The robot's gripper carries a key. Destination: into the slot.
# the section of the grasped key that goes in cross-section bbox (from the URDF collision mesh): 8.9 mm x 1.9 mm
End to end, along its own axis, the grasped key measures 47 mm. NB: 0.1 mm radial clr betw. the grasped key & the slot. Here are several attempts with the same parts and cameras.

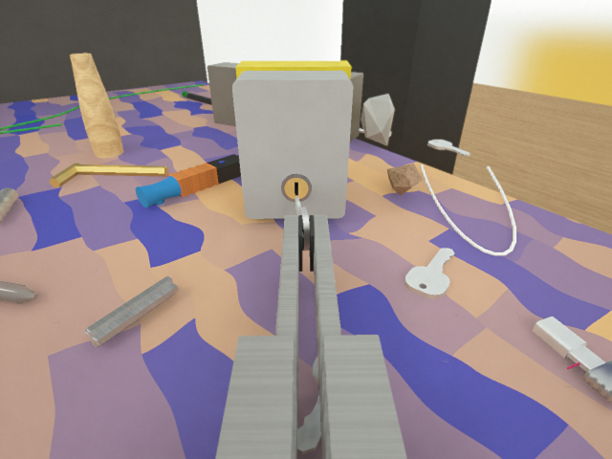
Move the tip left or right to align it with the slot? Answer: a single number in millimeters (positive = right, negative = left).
0
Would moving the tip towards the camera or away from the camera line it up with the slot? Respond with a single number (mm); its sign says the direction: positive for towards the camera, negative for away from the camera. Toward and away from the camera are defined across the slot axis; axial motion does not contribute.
+4
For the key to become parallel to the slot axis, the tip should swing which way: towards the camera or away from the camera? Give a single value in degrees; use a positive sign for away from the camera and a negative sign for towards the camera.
-2

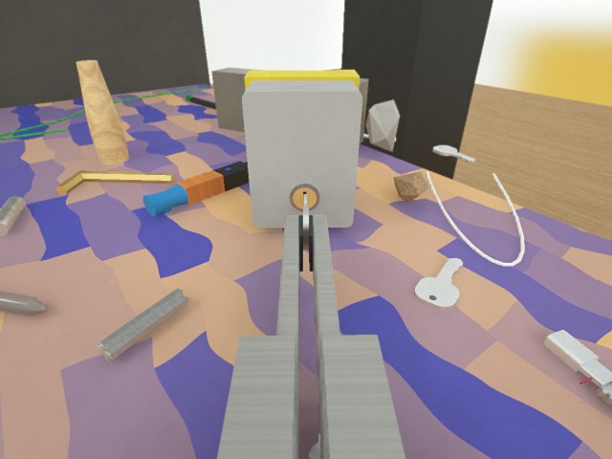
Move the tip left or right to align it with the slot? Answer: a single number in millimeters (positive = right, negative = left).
0
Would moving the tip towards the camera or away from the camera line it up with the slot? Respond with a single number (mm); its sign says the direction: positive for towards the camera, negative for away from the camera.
-3
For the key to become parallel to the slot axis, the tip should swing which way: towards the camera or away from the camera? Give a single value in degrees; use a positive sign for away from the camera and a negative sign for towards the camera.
0

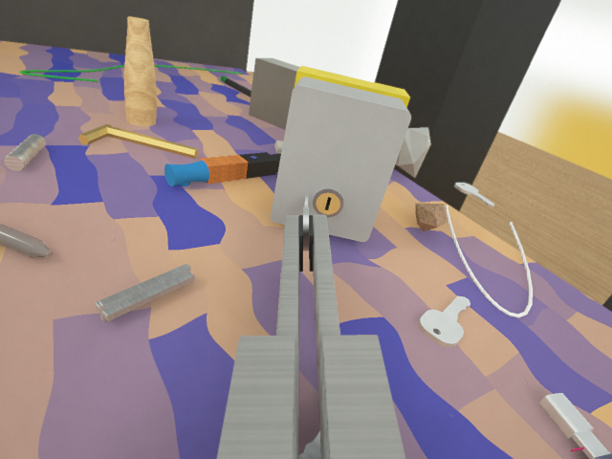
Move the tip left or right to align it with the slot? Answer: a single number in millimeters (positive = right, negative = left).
+14
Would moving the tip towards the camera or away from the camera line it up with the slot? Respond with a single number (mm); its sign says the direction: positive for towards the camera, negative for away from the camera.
-2
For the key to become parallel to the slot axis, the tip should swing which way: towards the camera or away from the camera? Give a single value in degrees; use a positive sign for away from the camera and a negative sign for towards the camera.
-1

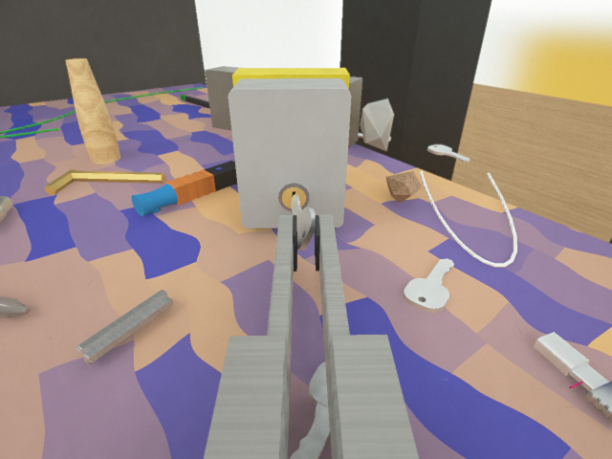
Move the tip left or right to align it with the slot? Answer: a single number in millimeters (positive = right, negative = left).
0
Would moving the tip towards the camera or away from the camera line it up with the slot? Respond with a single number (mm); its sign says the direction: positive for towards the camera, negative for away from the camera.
-1

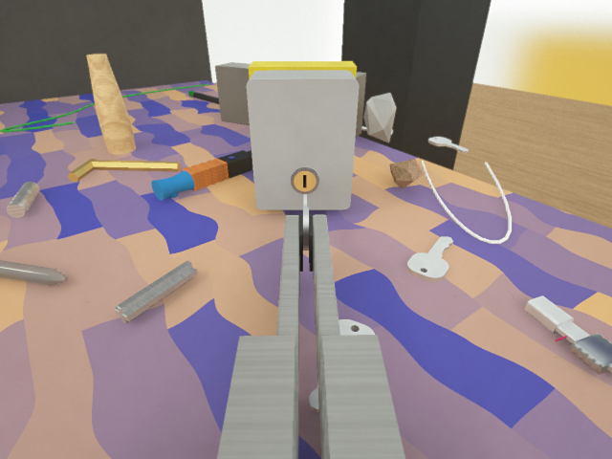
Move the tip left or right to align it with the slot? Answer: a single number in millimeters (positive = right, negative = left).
0
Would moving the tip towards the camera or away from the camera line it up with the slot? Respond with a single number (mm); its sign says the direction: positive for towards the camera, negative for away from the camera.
0
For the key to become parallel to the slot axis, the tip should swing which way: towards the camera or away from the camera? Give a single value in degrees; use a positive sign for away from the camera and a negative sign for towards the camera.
0
